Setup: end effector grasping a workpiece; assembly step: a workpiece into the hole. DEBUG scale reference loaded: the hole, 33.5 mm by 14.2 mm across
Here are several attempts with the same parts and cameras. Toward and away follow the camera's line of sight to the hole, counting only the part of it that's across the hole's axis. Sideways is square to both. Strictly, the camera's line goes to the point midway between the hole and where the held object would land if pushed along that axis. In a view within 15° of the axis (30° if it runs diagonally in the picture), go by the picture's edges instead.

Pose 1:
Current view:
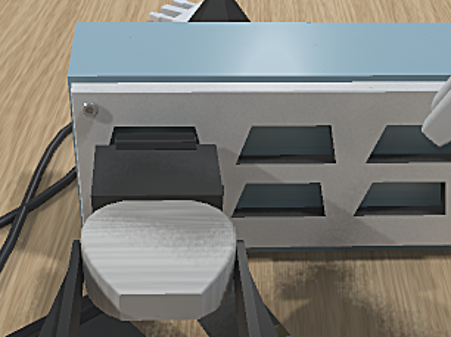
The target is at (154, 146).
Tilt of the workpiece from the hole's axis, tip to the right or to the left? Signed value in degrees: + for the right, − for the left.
0
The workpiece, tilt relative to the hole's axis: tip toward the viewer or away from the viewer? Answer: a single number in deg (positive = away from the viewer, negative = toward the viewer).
-1

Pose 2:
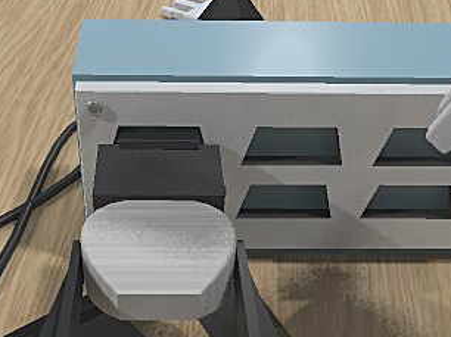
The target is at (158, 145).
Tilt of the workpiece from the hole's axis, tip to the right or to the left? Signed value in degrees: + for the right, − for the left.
0
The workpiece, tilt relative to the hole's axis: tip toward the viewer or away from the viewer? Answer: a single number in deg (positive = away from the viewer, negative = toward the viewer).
0

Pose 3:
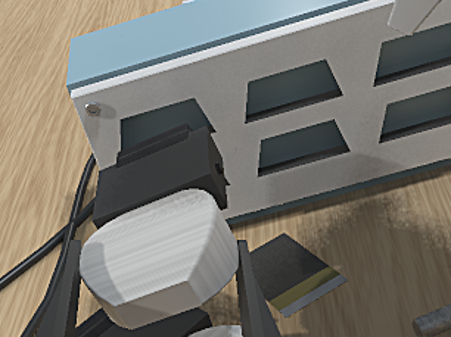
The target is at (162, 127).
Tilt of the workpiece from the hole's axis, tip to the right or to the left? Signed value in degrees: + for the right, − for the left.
4
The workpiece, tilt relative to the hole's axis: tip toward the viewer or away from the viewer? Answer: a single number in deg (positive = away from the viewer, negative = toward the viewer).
-2

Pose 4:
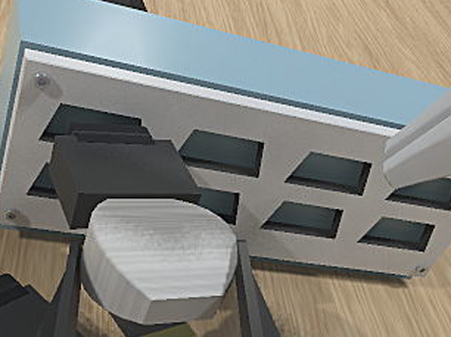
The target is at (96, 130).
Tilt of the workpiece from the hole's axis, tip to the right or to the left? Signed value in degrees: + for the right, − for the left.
-9
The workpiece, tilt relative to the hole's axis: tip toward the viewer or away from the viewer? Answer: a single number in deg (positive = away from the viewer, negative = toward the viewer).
-4

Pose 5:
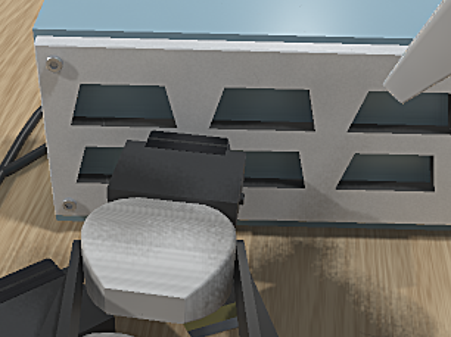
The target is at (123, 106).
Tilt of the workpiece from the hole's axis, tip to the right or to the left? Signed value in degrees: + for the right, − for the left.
9

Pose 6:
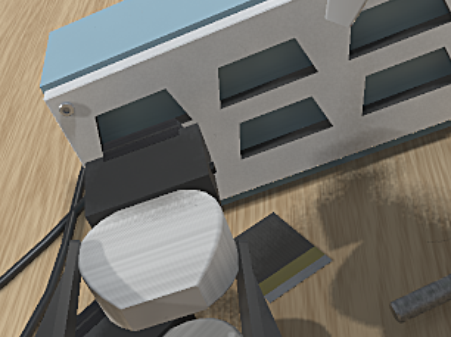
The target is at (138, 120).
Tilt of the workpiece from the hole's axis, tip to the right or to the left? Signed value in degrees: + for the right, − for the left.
-2
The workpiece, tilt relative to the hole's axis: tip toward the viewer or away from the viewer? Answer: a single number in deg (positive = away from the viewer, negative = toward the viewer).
-1

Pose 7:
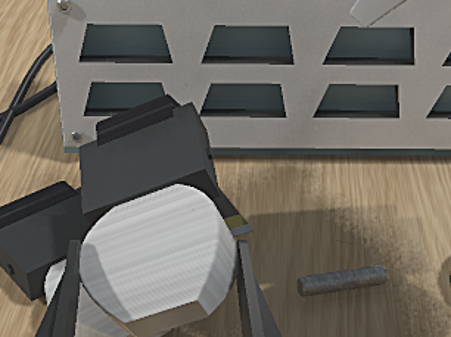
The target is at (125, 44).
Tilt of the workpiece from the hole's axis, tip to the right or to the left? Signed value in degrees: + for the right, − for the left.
-7
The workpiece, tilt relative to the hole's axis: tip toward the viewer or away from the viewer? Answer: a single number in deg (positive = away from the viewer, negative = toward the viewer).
-10

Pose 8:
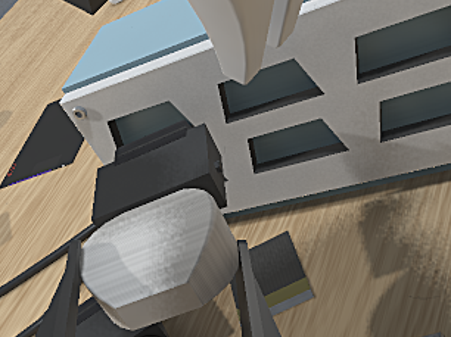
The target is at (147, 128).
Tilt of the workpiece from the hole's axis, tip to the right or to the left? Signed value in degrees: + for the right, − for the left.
-12
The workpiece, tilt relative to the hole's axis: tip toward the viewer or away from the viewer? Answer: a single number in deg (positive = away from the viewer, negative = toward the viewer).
13
